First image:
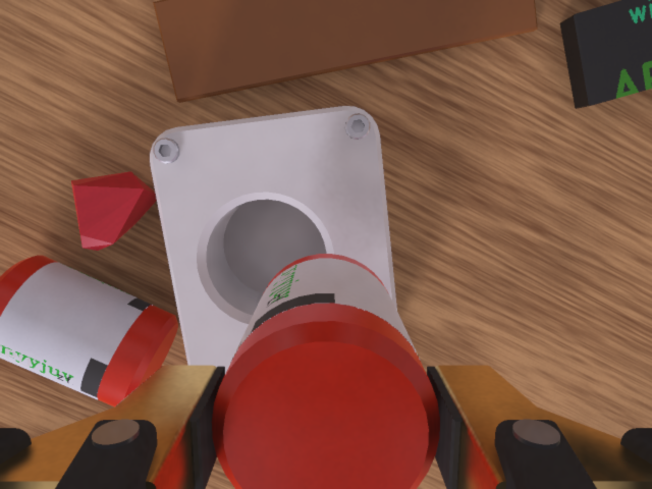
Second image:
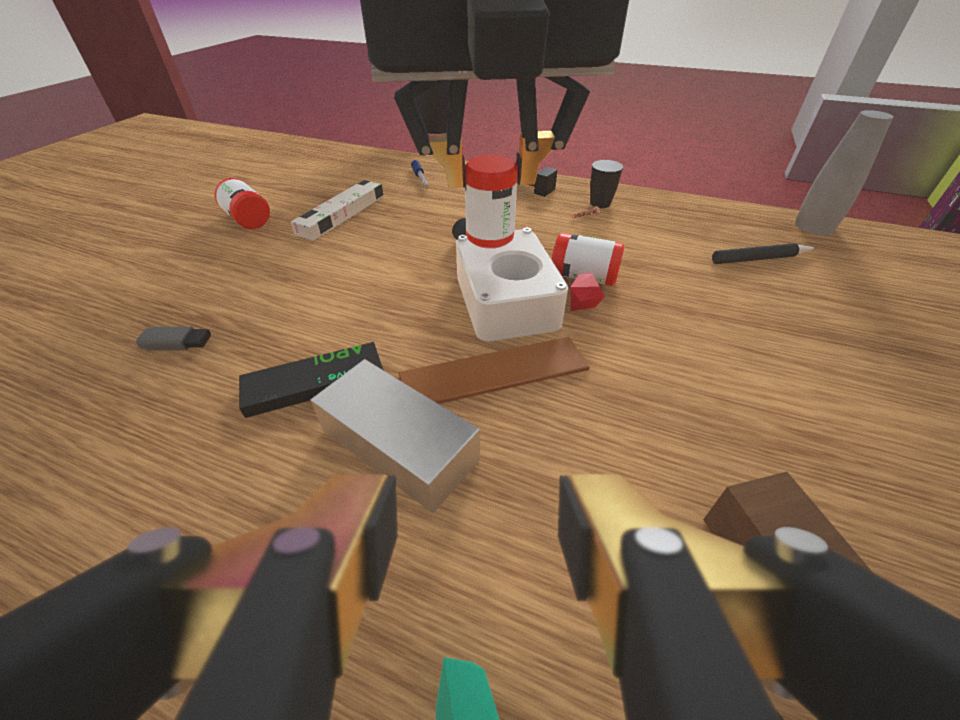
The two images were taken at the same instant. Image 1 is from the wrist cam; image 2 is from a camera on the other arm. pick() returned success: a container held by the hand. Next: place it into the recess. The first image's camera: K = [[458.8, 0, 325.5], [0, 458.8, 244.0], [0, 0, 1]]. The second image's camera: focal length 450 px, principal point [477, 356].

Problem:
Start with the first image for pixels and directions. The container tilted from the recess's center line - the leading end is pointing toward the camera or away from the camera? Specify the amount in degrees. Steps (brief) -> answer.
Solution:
If it were straight, the container would be seen about 19° from end-on
It's seen about 19° from end-on
Its tail end leans 19 - 19 = 0°
Answer: 0 deg
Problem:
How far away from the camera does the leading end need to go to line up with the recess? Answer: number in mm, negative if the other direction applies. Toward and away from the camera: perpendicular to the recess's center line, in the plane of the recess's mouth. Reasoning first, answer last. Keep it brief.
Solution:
The first image: leading end at [326, 316], recess at [265, 261]
The second image: leading end at [490, 237], recess at [515, 264]
Let g be the gap along the axis, d the offset away from the first image's camera, and s the offset to the right in the first image
s ≈ 17.8 mm
In the first image it looks 4.1 mm out along the axis: 0.25 g + 0.93 d - 0.28 s = 4.1
In the second image it looks 16.4 mm out along the axis: 0.84 g + 0.54 d + 0.03 s = 16.4
Solving: g = 15.2 mm, d = 5.7 mm
Answer: -5.7
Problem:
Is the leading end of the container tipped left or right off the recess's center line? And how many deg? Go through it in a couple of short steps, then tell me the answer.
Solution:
Leading end at [326, 316]
30 mm back along its center line: [326, 376]
If it were straight, that would be at [326, 376]
The difference has a component of 0.0 px left
At about 5.88 px/mm, that's 0.0 / 5.88 = 0.0 mm
Its tail end leans asin(0.0 / 30) = 0° that way
Answer: 0 deg
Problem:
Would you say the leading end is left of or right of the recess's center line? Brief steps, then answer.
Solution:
Leading end at [326, 316], recess at [265, 261]
Gap along the axis ≈ 15.1 mm
Pushed straight in, it lands at [326, 297]
Its miss has a component of 67.5 px right
Scale that way ≈ 3.79 px/mm
Offset = 67.5 / 3.79 = 17.8 mm
Answer: Right
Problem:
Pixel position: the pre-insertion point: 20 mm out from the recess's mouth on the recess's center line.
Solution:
[253, 281]
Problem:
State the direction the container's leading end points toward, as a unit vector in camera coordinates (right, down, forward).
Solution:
[0.00, -0.18, 0.98]
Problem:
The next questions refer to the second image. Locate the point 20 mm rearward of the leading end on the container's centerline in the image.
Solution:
[490, 208]
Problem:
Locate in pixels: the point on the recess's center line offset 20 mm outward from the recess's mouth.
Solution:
[517, 237]
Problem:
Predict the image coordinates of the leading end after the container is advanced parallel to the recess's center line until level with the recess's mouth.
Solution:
[489, 258]
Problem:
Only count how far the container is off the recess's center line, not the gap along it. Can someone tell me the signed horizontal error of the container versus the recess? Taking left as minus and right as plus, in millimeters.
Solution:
-17.2 mm
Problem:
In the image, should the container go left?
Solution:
No
